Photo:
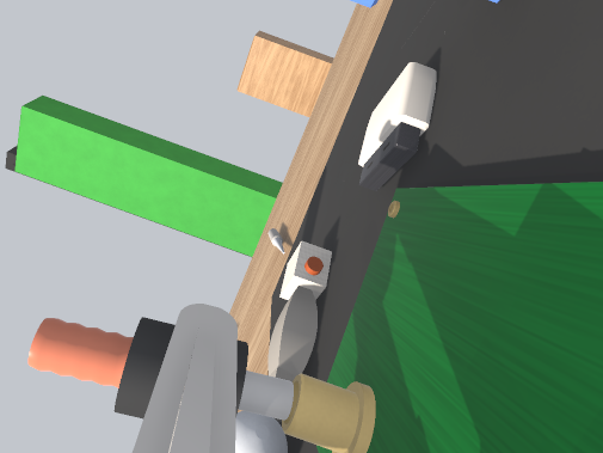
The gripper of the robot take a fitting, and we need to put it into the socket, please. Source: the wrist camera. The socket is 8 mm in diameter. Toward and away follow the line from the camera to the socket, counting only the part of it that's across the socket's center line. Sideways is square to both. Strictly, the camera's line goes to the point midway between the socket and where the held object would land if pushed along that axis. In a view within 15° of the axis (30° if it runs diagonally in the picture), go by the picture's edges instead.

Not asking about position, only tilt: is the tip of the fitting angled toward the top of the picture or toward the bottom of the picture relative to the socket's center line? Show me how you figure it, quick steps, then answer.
Tip at (288, 400)
30 mm back along its center line: (134, 364)
If it were straight, that would be at (139, 347)
The difference has a component of 17.3 px toward the bottom of the picture
At about 5.72 px/mm, that's 17.3 / 5.72 = 3.0 mm
Its back end leans asin(3.0 / 30) = 6° that way, so its tip points toward the top of the picture
Final answer: Up
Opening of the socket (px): (291, 402)
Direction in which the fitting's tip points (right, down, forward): [0.97, 0.25, 0.06]
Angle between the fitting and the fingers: 90°
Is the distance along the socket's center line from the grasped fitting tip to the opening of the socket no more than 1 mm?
Yes
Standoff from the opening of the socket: 0.5 mm
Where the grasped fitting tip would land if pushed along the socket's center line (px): (291, 401)
